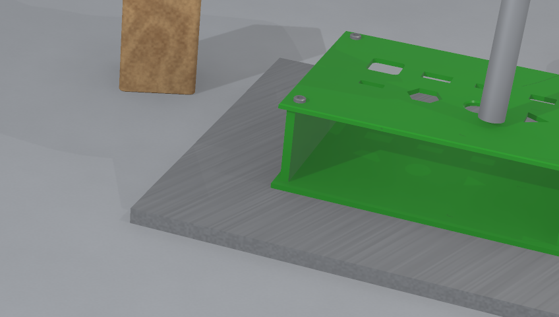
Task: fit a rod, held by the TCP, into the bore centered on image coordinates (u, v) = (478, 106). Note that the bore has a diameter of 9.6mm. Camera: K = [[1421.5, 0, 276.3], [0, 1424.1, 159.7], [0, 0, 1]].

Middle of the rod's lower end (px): (491, 118)
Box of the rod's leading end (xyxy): [477, 113, 504, 123]
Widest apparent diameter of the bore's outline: 28 px
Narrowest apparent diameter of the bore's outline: 11 px
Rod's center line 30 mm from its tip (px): (509, 31)
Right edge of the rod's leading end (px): (504, 120)
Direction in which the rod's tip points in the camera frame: [-0.14, 0.91, 0.38]
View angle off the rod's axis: 71 degrees
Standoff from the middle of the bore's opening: 1.9 mm
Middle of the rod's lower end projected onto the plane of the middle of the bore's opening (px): (490, 123)
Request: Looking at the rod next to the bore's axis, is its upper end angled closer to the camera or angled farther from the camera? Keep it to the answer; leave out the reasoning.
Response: Farther
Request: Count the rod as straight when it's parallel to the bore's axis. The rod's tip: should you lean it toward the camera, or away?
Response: away
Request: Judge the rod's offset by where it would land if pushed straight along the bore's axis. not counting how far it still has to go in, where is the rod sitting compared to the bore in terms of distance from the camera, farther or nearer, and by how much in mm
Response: nearer, 12.5 mm
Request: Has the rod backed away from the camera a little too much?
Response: No
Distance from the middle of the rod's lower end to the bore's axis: 13.3 mm
